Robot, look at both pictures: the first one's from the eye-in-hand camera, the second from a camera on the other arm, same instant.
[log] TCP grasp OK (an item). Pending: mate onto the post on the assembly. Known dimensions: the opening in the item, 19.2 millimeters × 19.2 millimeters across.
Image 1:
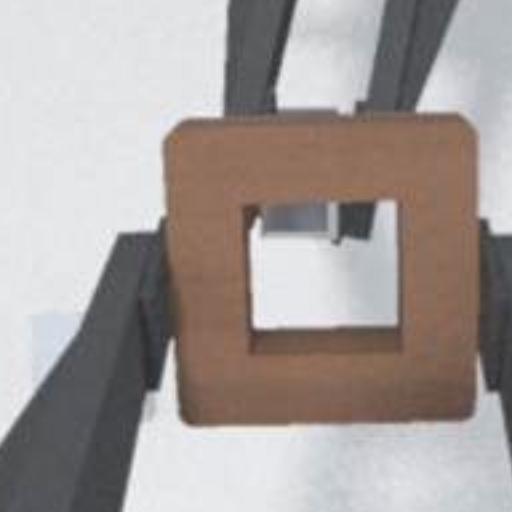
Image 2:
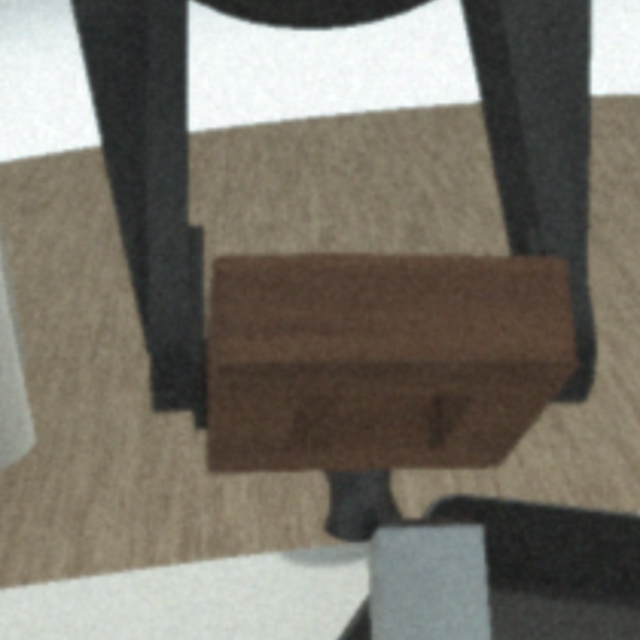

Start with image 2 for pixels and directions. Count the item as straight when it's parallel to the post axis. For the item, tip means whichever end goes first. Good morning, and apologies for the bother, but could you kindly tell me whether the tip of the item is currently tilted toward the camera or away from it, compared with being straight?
Toward

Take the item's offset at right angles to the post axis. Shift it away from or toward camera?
Toward

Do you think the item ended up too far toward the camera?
No

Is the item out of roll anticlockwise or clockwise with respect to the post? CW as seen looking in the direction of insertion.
anticlockwise

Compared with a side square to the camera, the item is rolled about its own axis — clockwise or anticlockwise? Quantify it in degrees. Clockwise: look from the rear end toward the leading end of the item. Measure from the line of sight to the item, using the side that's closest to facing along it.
9.3° anticlockwise

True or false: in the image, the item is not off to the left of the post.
False
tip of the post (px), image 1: [298, 201]
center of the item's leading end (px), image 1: [323, 256]
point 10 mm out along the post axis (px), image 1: [297, 210]
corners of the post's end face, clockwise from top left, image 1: [268, 171], [328, 171], [328, 231], [268, 231]
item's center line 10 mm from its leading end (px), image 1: [323, 274]
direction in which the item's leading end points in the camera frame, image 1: [0.02, -0.31, 0.95]
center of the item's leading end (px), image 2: [376, 423]
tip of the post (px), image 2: [421, 524]
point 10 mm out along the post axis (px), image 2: [415, 436]
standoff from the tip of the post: 13 mm
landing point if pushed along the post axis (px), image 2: [383, 535]
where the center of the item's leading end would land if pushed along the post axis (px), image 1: [323, 241]

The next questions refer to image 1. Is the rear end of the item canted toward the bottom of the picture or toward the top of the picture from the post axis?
down

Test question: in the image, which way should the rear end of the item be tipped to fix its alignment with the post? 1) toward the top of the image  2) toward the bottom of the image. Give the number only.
1
